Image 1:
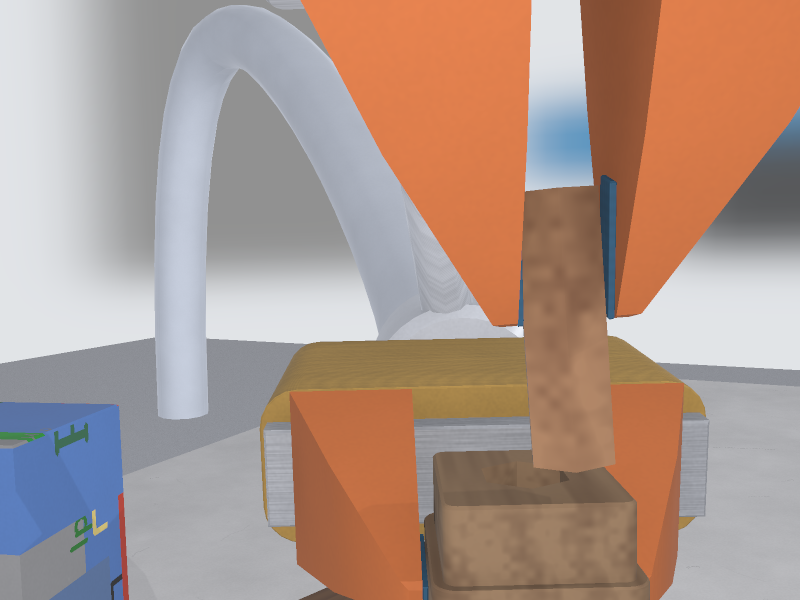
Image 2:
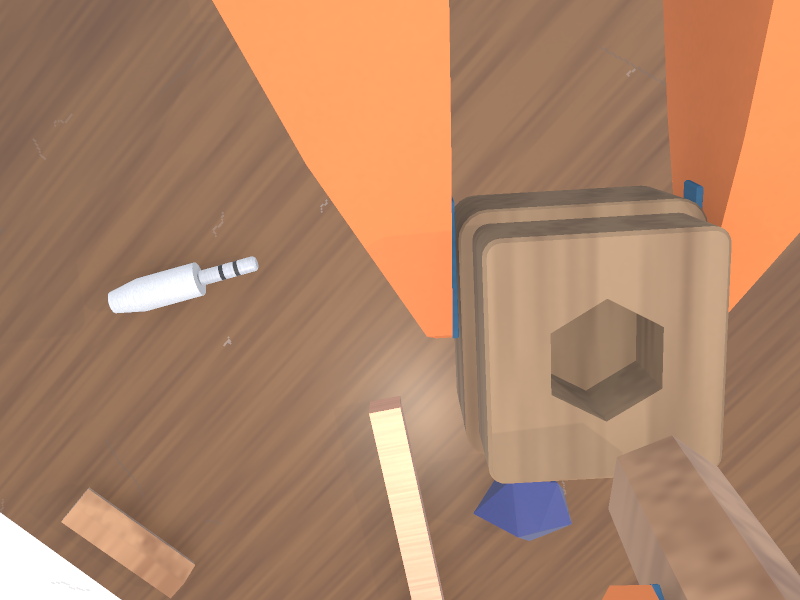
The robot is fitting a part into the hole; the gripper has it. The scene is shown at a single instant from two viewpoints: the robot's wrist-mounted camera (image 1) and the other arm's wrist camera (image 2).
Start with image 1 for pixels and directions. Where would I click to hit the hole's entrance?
(524, 474)
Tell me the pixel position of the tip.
(572, 459)
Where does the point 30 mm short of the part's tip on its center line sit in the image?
(556, 215)
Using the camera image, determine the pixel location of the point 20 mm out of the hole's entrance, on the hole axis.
(522, 330)
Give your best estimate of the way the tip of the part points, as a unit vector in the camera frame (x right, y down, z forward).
[0.08, 0.99, 0.07]
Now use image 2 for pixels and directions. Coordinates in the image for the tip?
(662, 488)
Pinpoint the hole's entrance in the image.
(607, 361)
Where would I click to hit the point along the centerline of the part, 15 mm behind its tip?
(714, 579)
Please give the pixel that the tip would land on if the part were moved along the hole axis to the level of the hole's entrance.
(645, 464)
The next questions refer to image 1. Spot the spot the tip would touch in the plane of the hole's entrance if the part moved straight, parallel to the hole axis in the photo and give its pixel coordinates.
(572, 500)
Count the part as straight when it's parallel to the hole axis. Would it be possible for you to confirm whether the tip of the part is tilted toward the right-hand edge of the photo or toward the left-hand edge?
It is tilted toward the right-hand edge.
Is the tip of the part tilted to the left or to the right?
The tip is tilted to the right.
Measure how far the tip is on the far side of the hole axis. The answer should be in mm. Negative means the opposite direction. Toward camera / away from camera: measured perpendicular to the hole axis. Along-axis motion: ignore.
-10.5
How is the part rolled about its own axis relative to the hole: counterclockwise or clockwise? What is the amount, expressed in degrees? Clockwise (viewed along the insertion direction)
clockwise, 8°
